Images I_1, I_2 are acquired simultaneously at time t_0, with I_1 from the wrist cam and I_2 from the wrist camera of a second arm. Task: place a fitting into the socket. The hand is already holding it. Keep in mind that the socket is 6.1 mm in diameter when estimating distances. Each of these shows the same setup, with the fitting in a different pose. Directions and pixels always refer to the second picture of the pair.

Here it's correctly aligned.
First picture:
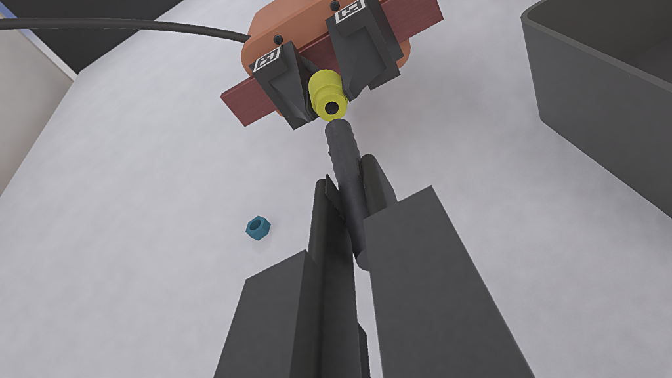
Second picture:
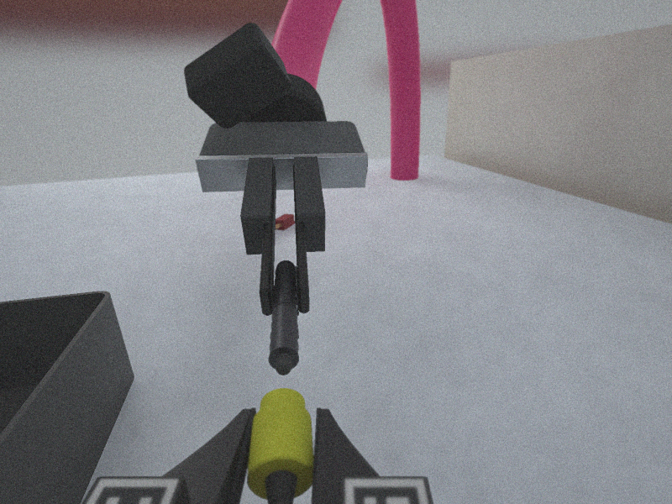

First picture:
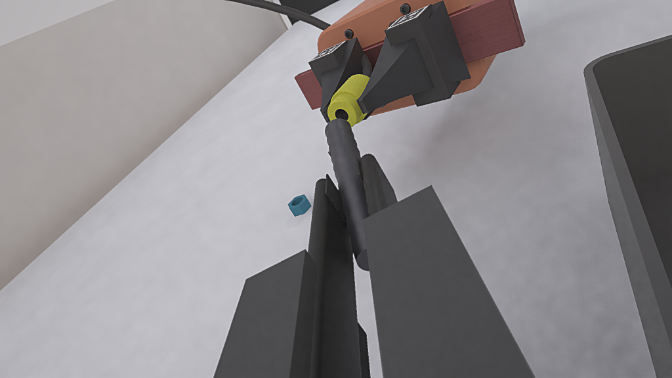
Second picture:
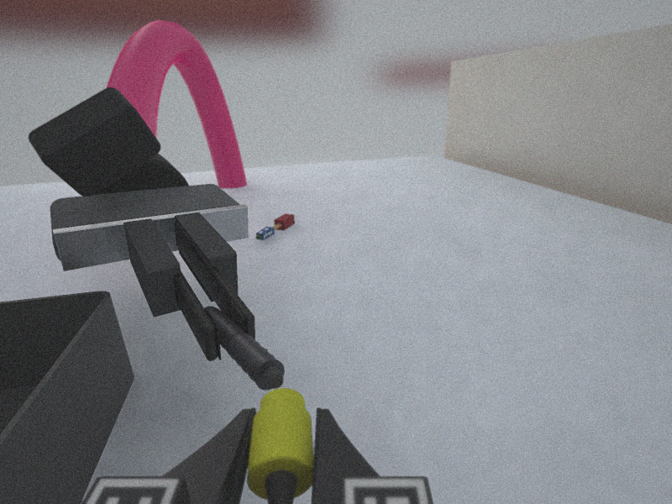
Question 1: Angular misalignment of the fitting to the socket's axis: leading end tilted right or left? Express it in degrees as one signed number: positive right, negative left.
27.1

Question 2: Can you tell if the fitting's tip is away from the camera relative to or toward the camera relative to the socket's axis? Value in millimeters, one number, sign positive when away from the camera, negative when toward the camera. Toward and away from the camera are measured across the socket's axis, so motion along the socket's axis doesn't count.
-0.2

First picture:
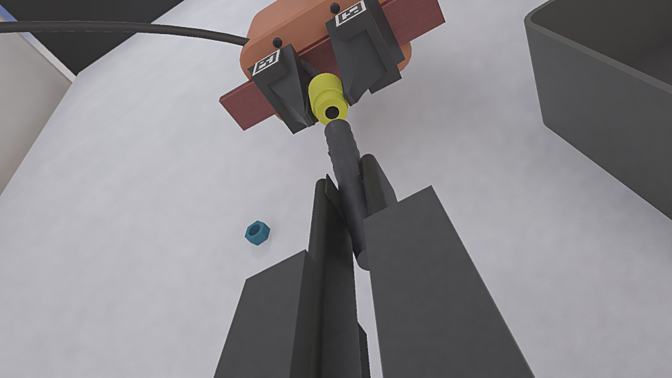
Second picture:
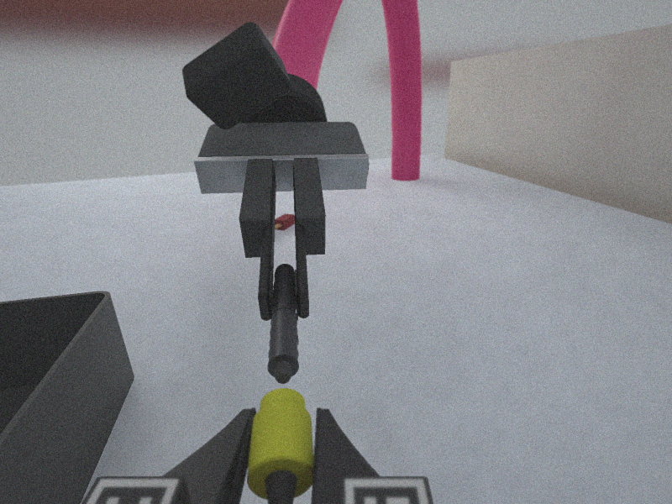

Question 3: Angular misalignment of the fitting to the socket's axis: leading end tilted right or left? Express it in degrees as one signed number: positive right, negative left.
0.2

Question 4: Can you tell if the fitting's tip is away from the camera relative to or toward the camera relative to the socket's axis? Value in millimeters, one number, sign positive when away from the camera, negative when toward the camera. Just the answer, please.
0.0

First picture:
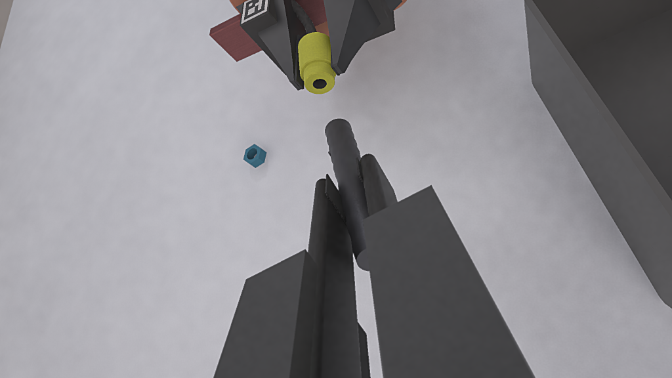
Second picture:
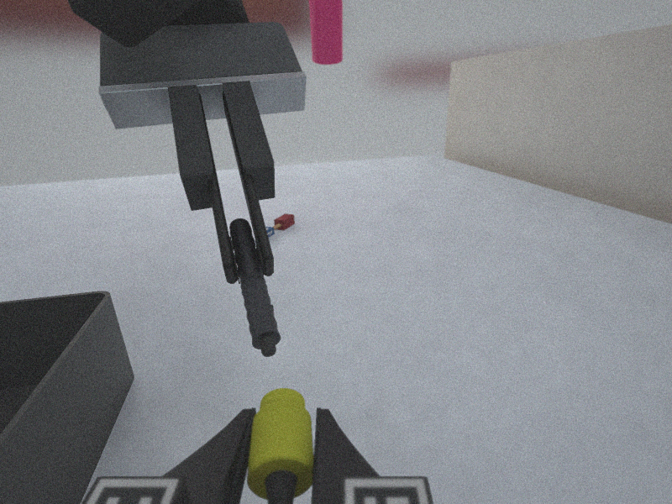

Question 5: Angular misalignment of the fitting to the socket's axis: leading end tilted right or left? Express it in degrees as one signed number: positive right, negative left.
14.4

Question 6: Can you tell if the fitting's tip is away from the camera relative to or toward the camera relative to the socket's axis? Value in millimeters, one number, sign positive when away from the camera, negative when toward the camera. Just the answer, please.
1.2

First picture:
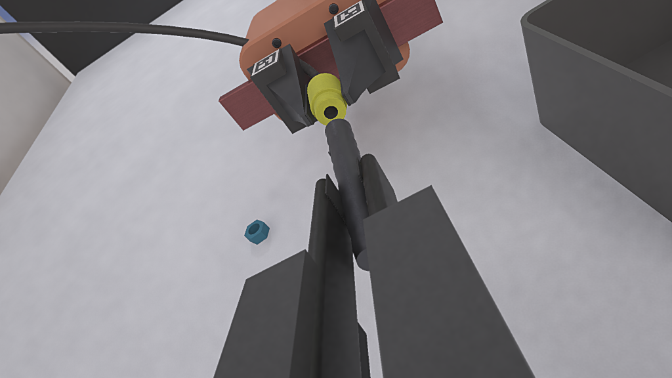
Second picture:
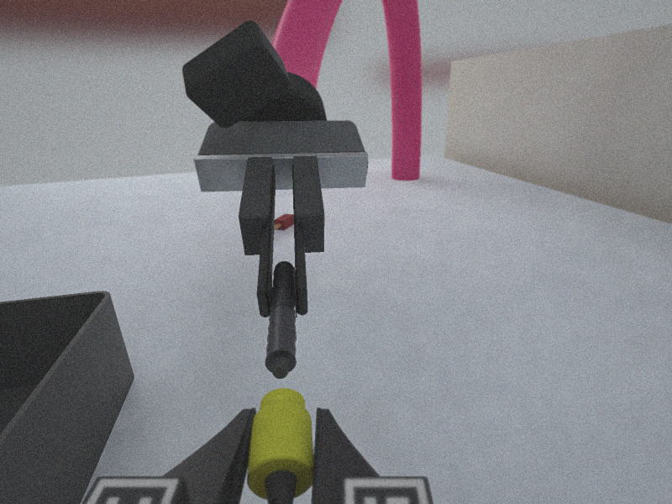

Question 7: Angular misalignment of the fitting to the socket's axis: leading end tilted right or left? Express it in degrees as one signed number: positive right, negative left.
-0.2

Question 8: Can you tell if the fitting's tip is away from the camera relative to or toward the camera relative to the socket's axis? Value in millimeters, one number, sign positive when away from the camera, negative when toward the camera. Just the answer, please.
-0.4
